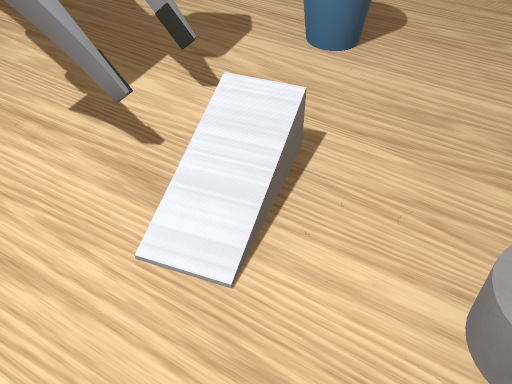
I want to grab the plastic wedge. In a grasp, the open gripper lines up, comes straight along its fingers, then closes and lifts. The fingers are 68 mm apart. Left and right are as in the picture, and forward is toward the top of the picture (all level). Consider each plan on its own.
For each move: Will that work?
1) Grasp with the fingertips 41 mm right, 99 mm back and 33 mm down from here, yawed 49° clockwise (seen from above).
No.
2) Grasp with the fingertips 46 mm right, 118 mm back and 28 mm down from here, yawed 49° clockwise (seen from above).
No.
